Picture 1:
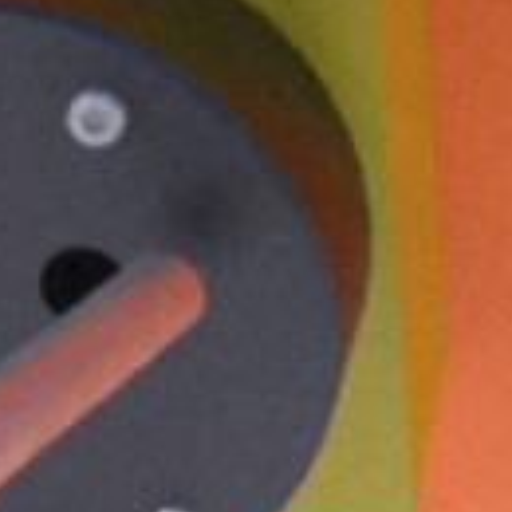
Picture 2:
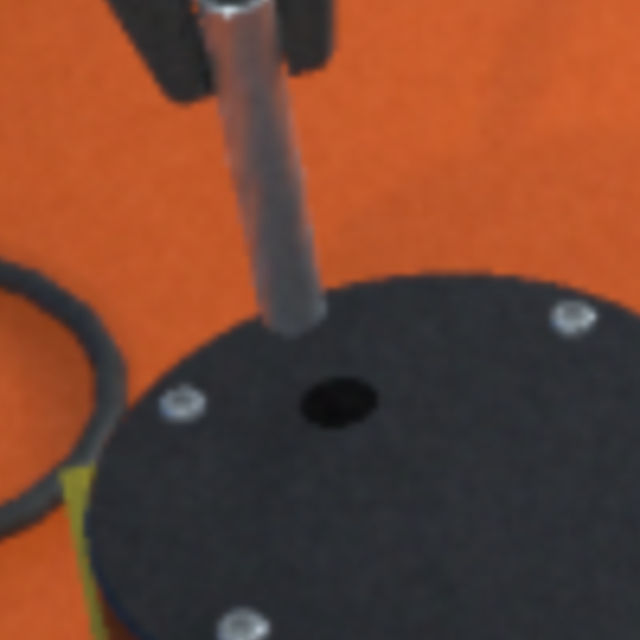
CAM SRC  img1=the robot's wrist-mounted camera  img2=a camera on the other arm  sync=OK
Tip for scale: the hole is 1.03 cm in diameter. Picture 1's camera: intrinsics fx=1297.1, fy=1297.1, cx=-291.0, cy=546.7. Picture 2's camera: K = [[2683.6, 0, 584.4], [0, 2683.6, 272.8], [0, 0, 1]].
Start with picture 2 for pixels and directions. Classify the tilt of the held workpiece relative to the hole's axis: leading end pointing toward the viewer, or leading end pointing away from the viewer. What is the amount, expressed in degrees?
19 degrees away
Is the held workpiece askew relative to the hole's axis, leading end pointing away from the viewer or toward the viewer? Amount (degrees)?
19 degrees away
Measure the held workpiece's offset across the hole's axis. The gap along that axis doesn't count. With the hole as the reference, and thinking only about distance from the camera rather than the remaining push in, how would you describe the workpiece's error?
Further from the camera than the target
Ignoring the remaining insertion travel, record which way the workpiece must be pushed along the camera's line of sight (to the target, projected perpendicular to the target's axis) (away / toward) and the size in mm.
Toward, 11.0 mm
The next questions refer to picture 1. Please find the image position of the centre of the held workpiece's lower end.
[166, 290]
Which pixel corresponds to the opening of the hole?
[84, 288]
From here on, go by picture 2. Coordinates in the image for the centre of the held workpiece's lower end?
[292, 308]
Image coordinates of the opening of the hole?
[338, 402]
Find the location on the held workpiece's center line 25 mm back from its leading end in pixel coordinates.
[271, 196]
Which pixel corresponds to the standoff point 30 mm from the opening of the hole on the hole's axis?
[311, 213]
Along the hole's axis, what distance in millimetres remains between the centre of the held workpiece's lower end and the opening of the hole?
7.9 mm
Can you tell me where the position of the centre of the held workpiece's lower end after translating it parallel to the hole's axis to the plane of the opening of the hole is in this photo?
[299, 355]
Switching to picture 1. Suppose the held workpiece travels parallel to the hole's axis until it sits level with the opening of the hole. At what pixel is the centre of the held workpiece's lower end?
[184, 253]
